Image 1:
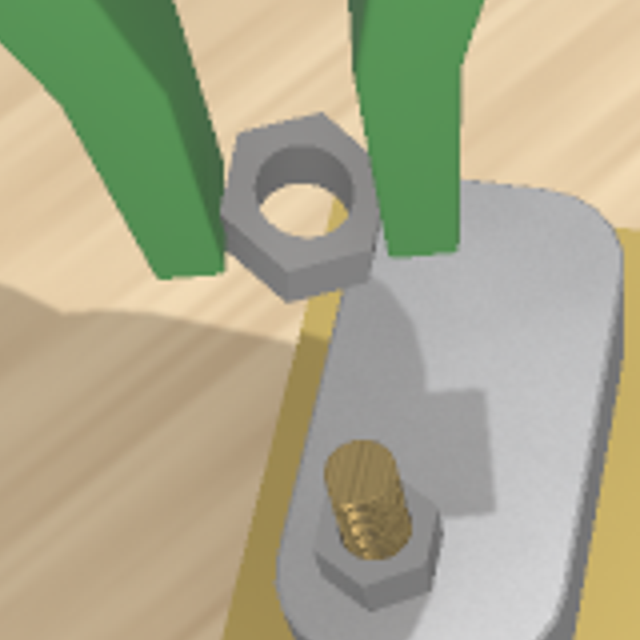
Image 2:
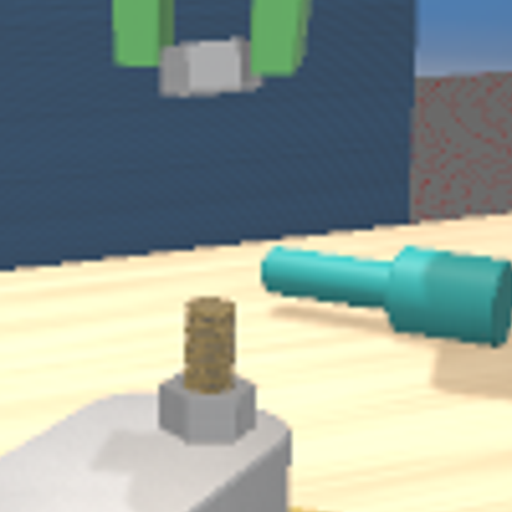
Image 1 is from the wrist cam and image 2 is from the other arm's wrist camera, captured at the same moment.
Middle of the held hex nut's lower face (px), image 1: (304, 227)
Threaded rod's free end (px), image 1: (360, 470)
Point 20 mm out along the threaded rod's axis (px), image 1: (330, 360)
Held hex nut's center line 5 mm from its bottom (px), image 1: (304, 201)
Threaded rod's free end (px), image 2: (211, 304)
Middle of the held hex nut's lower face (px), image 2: (212, 91)
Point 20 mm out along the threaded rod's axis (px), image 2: (215, 173)
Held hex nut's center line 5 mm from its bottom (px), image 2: (209, 57)
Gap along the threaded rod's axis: 33.3 mm
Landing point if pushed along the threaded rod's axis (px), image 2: (205, 313)
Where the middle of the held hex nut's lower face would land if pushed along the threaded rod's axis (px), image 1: (357, 430)
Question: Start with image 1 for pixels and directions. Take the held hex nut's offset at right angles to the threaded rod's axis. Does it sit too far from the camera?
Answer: Yes.
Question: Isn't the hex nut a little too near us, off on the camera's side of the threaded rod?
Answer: No
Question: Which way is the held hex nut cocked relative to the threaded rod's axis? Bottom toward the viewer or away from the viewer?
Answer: Away
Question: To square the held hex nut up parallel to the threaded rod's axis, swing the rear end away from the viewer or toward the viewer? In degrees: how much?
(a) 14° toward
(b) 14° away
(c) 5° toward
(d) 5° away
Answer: b
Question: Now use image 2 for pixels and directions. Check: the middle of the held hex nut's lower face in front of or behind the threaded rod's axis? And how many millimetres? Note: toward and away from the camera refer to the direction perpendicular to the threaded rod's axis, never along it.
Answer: 4.7 mm in front
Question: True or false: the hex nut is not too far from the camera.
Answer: True
